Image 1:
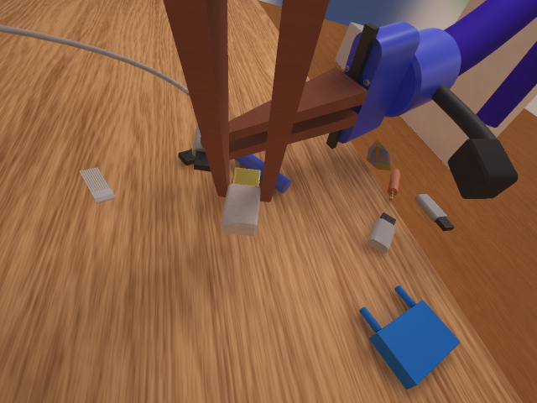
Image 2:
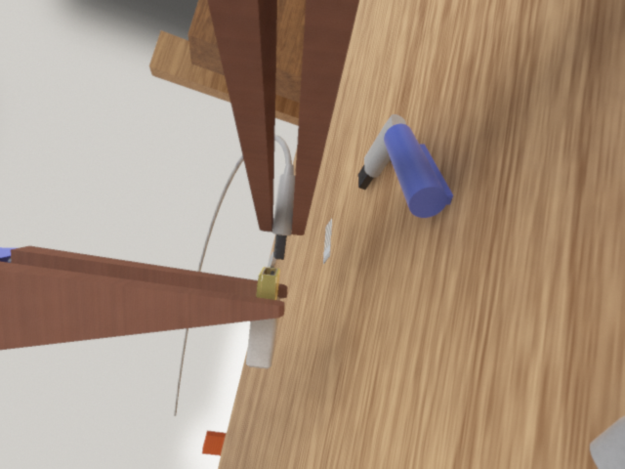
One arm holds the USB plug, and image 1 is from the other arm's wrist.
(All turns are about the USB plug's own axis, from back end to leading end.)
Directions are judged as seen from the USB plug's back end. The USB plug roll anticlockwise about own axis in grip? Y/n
Yes

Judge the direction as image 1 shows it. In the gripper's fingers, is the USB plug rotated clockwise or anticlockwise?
Clockwise
